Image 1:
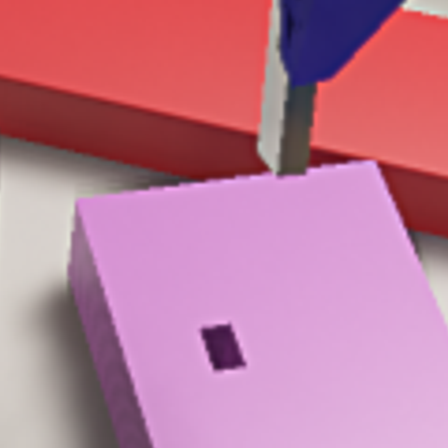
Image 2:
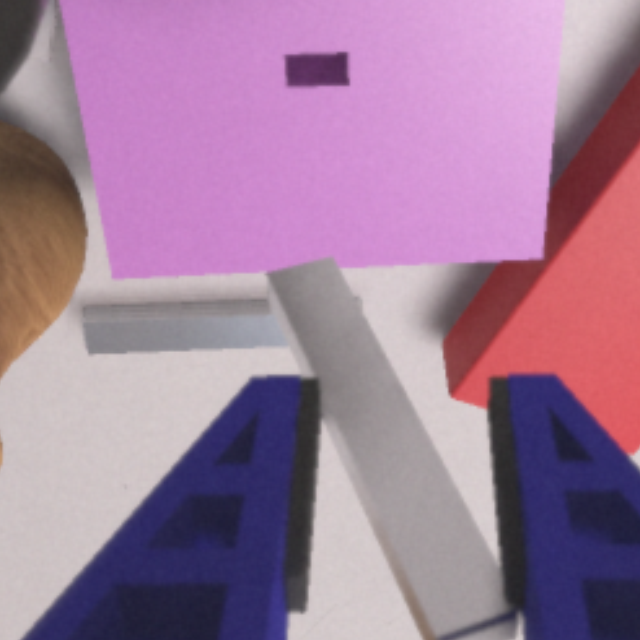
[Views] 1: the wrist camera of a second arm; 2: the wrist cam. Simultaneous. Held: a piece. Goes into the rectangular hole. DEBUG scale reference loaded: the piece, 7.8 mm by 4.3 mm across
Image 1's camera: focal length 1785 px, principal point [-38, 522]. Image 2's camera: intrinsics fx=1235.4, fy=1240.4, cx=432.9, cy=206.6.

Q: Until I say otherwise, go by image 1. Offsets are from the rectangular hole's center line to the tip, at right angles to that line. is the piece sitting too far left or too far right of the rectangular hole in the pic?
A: too far right
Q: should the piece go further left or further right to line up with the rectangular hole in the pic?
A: further left
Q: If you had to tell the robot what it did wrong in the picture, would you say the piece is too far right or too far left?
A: I'd say it's too far right.
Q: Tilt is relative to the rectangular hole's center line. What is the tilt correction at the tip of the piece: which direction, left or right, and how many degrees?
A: Left, 7°
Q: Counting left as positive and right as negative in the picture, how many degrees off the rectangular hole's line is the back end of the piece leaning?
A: 7°
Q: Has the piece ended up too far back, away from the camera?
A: No
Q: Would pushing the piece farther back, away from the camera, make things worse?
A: No
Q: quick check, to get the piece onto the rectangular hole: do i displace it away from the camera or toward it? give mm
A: away from the camera, 2.1 mm
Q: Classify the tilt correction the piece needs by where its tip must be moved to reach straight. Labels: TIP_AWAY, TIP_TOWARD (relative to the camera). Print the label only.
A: TIP_AWAY
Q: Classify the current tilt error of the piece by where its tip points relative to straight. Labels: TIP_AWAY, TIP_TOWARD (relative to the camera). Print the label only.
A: TIP_TOWARD
